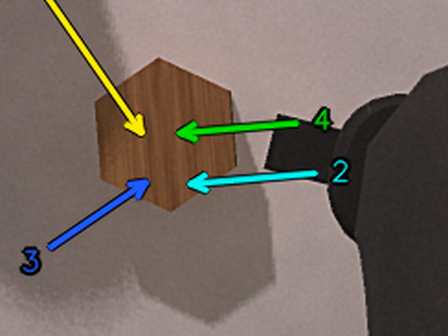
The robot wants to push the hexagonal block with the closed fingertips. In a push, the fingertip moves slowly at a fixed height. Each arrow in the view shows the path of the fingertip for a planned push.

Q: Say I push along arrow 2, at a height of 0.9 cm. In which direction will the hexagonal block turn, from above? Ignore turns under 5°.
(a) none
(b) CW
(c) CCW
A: b
